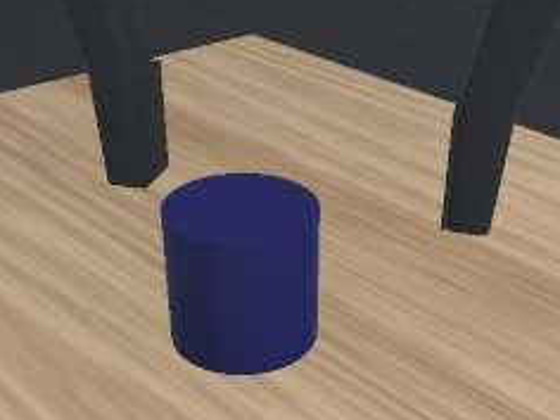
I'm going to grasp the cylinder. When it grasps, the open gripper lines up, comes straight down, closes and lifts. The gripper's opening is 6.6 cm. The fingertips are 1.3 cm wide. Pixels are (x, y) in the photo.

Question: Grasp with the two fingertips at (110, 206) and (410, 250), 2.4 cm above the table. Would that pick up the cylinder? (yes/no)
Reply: yes
